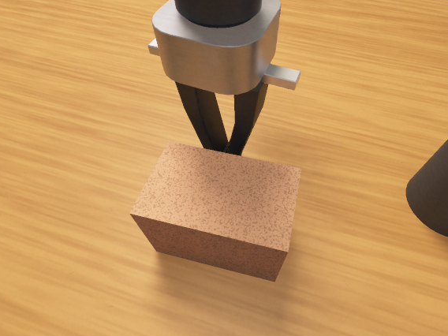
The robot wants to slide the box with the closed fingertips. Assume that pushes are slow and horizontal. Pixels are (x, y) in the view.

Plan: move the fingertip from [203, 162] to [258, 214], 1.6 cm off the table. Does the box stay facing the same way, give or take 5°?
No.
